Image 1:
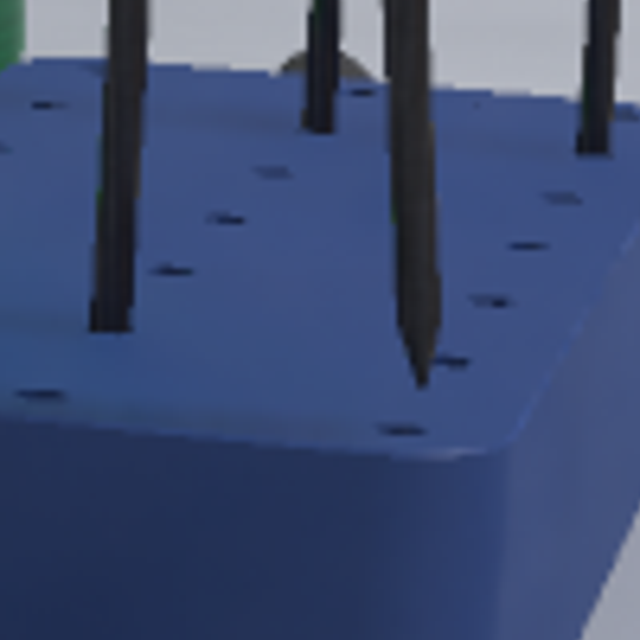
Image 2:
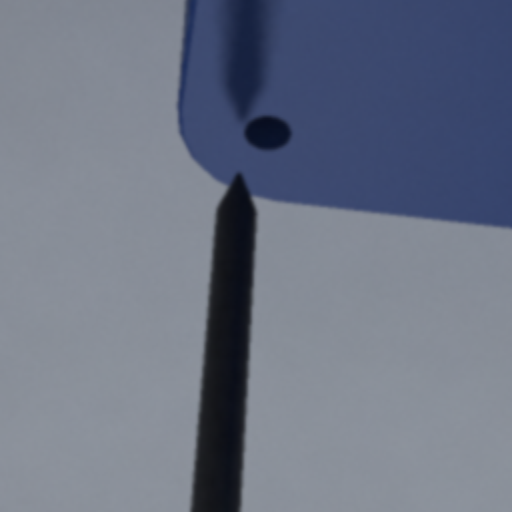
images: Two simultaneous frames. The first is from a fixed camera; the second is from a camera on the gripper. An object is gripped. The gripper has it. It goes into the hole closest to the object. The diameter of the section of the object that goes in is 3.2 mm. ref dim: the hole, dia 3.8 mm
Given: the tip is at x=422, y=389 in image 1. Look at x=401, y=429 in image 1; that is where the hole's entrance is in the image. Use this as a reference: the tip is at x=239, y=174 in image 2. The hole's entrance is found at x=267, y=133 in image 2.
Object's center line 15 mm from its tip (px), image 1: x=413, y=182
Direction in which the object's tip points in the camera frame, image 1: [0.06, 0.98, 0.18]
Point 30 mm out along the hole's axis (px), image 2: x=260, y=434
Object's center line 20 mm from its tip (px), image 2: x=226, y=350
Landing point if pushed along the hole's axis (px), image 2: x=240, y=144
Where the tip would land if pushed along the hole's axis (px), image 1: x=418, y=437

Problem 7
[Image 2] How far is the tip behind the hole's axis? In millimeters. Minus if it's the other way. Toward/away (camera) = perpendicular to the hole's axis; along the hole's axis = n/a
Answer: 1.3

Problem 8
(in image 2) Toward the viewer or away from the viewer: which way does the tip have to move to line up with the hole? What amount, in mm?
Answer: 1.3 mm toward

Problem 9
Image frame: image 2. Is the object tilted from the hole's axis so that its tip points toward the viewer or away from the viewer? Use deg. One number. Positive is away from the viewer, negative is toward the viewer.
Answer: 6

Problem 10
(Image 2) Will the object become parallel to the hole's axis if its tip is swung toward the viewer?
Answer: Yes

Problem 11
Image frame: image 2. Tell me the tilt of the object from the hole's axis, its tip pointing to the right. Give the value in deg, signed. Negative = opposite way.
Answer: 1

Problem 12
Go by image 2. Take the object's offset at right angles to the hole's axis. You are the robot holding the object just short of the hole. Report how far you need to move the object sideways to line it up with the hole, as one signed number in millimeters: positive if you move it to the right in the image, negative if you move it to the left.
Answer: +2.2 mm

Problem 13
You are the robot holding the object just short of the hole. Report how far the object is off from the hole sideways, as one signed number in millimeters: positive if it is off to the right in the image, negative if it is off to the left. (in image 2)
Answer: -2.2 mm
